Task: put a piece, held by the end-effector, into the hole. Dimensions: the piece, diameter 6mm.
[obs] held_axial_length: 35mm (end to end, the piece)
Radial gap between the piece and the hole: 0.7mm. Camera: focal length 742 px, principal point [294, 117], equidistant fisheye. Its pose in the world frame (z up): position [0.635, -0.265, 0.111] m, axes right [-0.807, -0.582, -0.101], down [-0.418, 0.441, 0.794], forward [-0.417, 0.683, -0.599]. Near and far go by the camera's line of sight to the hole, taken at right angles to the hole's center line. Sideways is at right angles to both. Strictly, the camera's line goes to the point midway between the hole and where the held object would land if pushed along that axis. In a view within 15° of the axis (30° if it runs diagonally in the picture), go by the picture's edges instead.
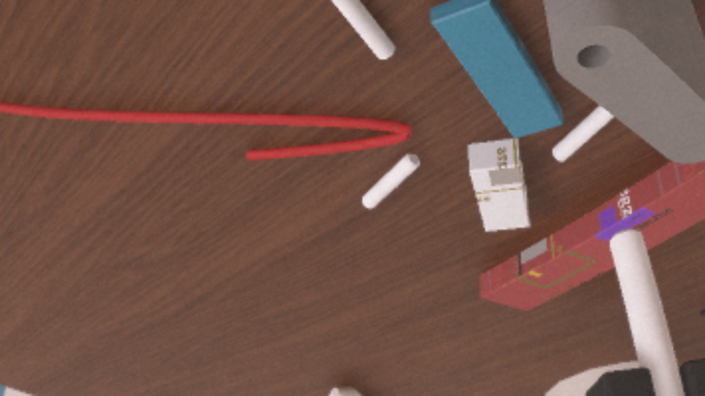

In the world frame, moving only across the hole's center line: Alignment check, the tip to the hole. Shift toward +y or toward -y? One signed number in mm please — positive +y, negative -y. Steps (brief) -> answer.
Move to the right ≈ 0.0 mm, along [-0.48, -0.88, 0.00]
Move further from the camera ≈ 2.6 mm, along [-0.88, 0.48, 0.00]
y: 0.0 × -0.88 + 2.6 × 0.48 = 1.2 mm
=> 1.2
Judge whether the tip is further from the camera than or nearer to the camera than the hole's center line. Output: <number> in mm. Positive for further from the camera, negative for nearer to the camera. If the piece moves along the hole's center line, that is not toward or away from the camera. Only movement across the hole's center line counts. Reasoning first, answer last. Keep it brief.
Tip at [624, 234], hole at [593, 56]
Gap along the axis ≈ 43.6 mm
Pushed straight in, it lands at [591, 48]
Its miss has a component of 8.1 px nearer to the camera
Scale that way ≈ 3.14 px/mm
Offset = 8.1 / 3.14 = 2.6 mm
=> -2.6
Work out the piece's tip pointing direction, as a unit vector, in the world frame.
[0.06, 0.11, -0.99]
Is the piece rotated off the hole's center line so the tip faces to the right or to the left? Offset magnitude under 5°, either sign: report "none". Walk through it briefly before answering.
Tip at [624, 234]
20 mm back along its center line: [652, 339]
If it were straight, that would be at [637, 342]
The difference has a component of 15.0 px to the right
At about 6.03 px/mm, that's 15.0 / 6.03 = 2.5 mm
Its back end leans asin(2.5 / 20) = 7° that way, so its tip points to the left
=> left
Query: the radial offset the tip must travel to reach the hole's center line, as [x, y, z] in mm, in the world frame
[-2.3, 1.2, 0.0]
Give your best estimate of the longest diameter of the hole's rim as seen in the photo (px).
34 px
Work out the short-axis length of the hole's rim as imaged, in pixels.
23 px
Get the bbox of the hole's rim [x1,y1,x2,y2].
[576, 44, 610, 68]
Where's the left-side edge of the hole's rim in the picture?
[577, 60]
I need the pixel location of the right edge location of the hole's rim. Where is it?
[610, 53]
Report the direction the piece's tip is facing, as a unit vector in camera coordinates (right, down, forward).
[-0.01, -0.76, 0.64]
